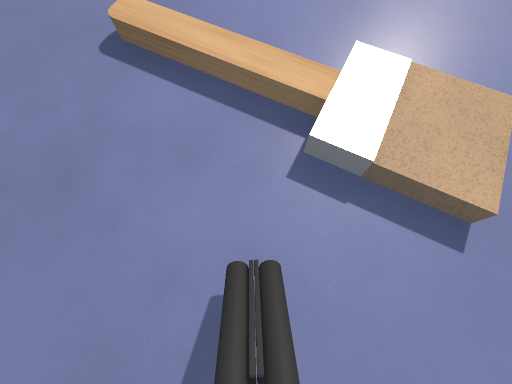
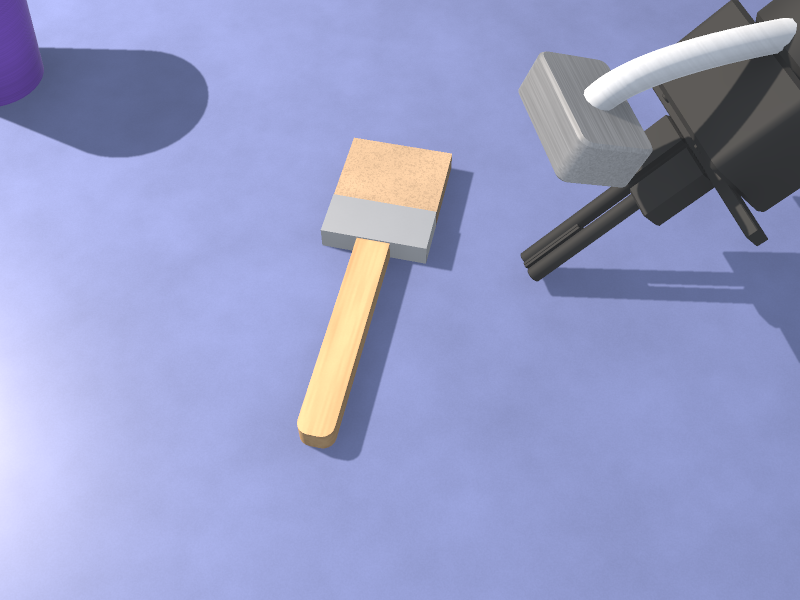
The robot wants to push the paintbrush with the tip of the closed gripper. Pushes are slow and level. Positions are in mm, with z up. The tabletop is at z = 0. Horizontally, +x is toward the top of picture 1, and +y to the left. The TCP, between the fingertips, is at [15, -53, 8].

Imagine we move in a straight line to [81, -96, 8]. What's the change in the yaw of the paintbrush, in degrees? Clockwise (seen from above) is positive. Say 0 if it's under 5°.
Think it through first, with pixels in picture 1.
The push goes from [253, 269] to [356, 109].
In picture 1, it goes mostly up.
The center of mass is at [331, 95].
The push's line passes right of the center of mass.
Pushing up, right of the center of mass, turns it counterclockwise.
Answer: -14
